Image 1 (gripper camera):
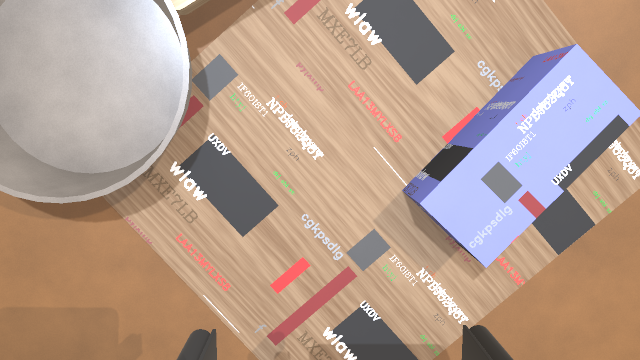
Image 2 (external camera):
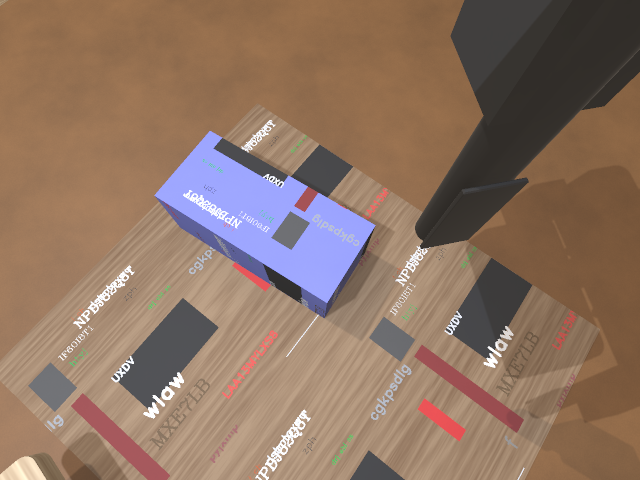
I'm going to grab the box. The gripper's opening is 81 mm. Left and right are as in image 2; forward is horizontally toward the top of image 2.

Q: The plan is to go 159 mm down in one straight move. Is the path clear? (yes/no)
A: yes
